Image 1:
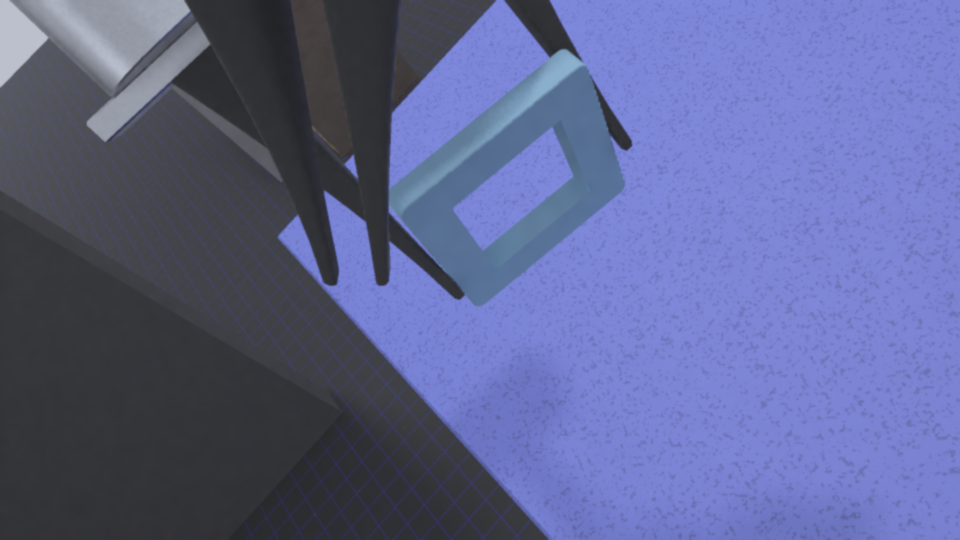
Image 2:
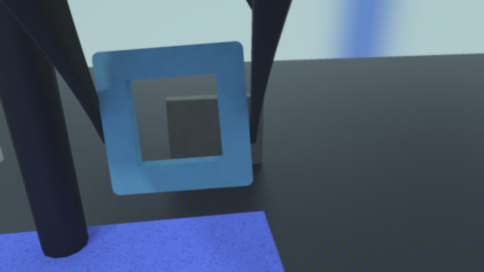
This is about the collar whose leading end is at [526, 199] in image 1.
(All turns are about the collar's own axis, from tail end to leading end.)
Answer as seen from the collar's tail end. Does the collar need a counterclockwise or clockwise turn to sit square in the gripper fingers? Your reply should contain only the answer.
Clockwise
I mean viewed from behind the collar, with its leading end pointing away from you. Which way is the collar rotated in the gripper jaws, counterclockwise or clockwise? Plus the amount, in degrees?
4 degrees counterclockwise
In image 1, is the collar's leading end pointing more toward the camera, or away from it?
Toward
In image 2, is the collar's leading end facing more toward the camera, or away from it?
Away
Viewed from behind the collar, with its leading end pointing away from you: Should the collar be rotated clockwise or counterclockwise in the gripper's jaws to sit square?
Clockwise
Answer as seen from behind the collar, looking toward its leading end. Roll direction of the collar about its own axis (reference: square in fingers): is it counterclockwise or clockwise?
Counterclockwise
